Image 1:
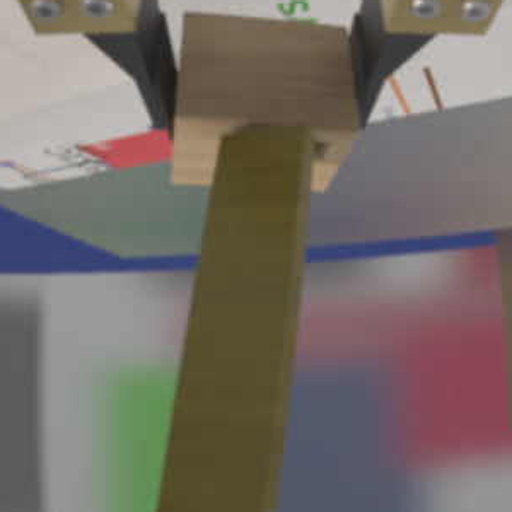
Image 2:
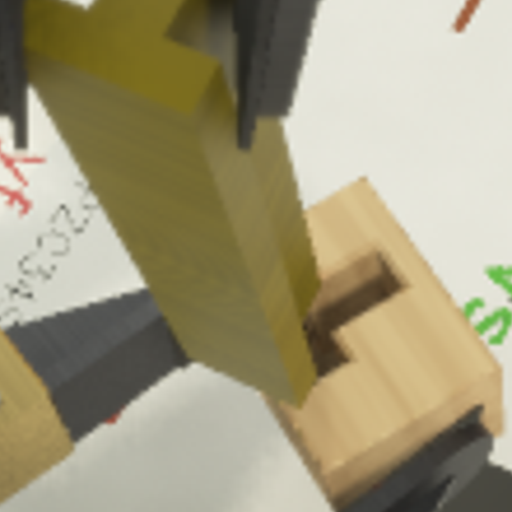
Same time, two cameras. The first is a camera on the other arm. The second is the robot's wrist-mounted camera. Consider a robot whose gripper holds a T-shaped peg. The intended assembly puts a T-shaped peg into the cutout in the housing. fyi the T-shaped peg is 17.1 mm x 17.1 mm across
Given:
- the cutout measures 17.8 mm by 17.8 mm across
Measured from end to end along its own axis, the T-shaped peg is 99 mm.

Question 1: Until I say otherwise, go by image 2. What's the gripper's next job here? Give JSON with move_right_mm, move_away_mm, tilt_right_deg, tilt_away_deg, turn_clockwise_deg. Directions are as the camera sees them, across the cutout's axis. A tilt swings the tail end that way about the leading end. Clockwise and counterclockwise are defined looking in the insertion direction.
{"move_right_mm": 9.5, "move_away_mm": 3.2, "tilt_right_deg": -1, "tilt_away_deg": 8, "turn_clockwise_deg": 33}
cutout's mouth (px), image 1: [274, 162]
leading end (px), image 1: [279, 152]
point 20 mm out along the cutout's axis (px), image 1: [277, 252]
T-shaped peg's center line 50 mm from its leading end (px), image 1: [245, 418]
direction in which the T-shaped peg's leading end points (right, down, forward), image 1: [0.12, -0.85, 0.52]
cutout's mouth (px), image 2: [335, 297]
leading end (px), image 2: [272, 329]
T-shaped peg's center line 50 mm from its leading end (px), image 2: [225, 201]
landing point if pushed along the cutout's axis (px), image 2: [276, 339]
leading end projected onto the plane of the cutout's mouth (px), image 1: [279, 137]
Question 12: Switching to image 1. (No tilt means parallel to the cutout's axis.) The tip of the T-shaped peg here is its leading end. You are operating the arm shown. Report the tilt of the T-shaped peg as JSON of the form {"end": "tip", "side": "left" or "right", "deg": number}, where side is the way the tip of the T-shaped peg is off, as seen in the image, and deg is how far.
{"end": "tip", "side": "right", "deg": 7.8}
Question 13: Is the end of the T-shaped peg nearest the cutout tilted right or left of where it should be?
right
